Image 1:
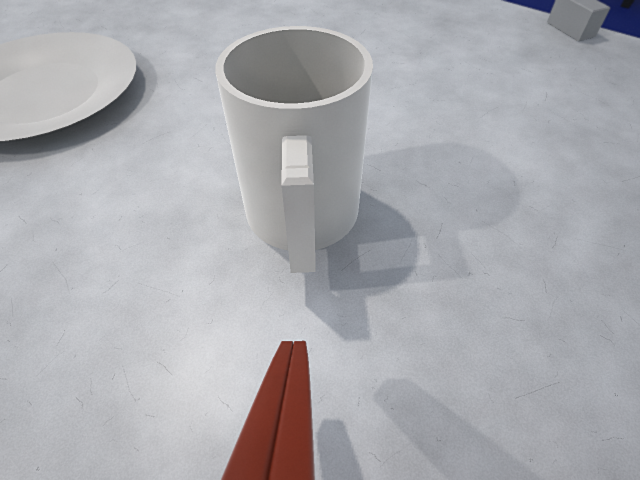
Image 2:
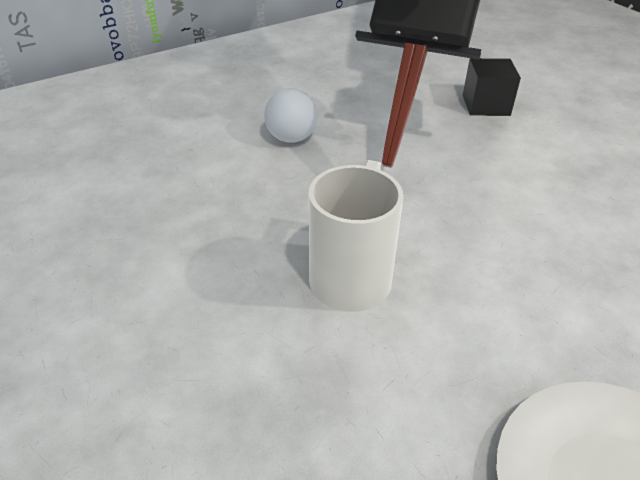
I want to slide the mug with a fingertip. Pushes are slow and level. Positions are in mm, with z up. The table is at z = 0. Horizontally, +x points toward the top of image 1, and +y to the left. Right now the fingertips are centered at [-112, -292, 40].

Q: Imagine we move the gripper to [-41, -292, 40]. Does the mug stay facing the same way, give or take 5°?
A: Yes

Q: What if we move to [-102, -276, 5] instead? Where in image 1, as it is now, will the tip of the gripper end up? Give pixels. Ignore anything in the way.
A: [263, 365]

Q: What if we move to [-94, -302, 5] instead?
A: [321, 346]

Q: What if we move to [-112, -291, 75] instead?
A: [286, 306]
